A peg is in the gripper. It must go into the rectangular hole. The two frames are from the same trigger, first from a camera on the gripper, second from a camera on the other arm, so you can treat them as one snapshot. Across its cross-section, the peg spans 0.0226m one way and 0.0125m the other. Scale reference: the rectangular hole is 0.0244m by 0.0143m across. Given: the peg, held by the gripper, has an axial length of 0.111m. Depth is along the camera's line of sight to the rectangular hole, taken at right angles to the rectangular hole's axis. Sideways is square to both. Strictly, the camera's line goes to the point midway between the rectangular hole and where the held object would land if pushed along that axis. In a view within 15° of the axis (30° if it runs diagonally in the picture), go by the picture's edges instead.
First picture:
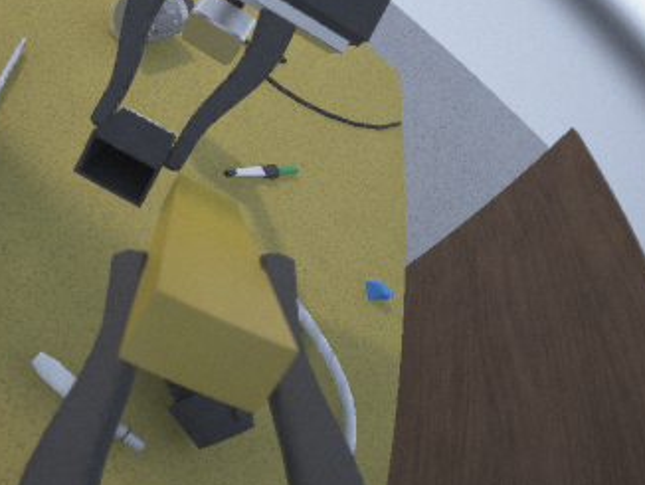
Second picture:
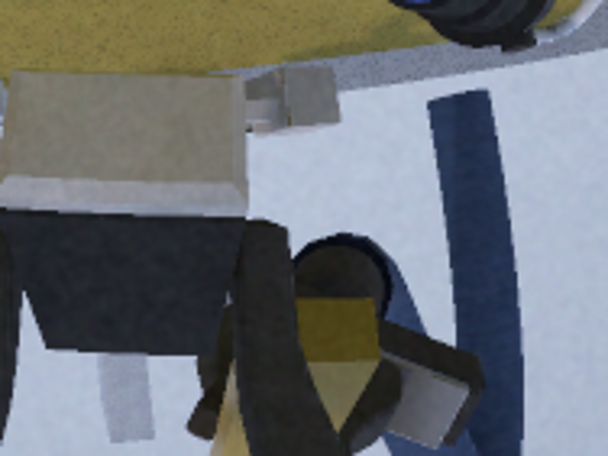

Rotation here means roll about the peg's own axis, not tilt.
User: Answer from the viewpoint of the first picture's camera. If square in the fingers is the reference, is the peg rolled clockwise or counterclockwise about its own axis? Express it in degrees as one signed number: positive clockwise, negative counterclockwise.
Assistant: +26

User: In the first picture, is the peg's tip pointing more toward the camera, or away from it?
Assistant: Away

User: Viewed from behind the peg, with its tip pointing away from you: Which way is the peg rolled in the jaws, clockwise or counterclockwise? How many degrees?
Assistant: Clockwise, 26 degrees
